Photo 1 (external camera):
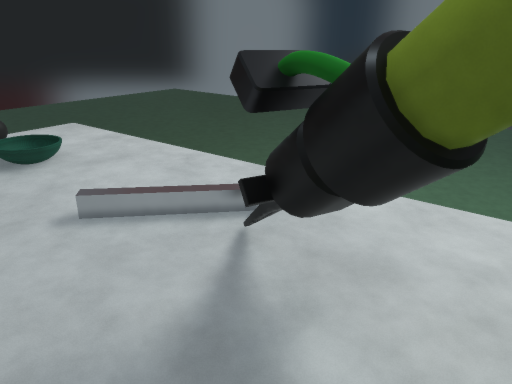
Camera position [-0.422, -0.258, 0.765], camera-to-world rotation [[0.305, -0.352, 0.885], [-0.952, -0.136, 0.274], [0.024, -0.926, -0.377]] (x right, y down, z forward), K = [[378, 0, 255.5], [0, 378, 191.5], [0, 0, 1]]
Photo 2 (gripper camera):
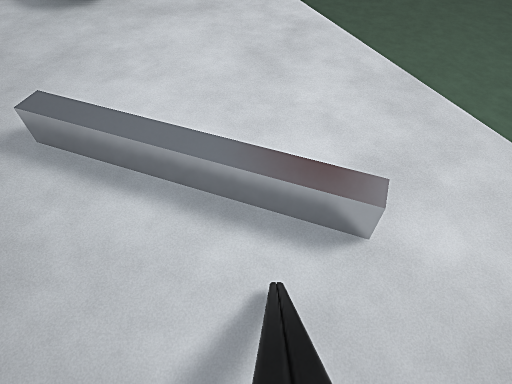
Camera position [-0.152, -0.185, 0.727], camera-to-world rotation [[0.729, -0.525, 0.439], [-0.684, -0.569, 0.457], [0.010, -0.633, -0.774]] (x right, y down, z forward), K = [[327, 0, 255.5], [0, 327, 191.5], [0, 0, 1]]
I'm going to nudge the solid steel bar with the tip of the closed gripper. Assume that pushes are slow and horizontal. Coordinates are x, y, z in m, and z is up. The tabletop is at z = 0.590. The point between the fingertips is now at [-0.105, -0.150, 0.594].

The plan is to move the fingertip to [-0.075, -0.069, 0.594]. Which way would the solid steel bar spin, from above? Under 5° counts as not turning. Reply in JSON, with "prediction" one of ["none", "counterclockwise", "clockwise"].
{"prediction": "counterclockwise"}

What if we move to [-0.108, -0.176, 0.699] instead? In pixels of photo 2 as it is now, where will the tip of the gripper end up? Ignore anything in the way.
[436, 117]

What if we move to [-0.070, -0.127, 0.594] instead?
[291, 209]
